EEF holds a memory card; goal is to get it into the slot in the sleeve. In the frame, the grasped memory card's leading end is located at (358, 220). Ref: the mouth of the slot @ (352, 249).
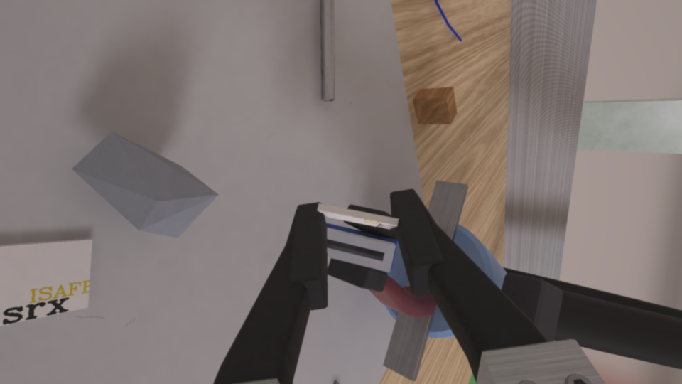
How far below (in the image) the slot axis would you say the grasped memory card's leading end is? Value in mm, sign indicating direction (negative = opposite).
-11.5
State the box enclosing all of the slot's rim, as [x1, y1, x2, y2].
[320, 237, 384, 261]
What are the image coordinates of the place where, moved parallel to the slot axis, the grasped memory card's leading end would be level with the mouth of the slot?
(359, 220)
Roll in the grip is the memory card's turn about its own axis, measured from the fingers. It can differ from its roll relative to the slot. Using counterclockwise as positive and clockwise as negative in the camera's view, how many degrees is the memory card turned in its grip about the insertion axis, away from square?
-19°
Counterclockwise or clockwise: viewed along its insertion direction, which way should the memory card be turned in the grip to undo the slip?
It should be turned counterclockwise in the grip.
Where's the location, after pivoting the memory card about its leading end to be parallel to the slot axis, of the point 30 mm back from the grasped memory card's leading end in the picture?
(352, 221)
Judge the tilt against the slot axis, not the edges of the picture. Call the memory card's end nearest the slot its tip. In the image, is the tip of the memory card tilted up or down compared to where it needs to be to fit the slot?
down
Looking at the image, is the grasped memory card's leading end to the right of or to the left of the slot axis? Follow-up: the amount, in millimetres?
right, 2.6 mm
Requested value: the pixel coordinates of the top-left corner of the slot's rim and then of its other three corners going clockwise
(322, 237), (384, 252), (382, 261), (320, 246)
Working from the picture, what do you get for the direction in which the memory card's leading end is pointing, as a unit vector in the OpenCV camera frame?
[0.03, 0.13, 0.99]
